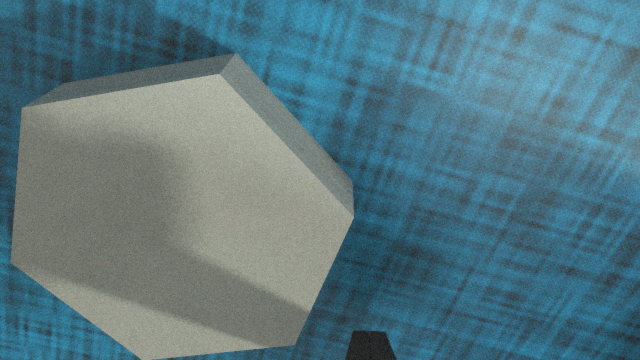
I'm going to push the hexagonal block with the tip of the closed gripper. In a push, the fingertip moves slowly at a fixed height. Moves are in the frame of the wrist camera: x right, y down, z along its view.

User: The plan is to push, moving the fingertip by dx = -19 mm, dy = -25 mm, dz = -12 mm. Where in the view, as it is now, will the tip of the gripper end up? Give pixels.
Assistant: (285, 246)

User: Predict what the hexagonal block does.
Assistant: It slides, and turns counterclockwise by about 10° (seen from above).
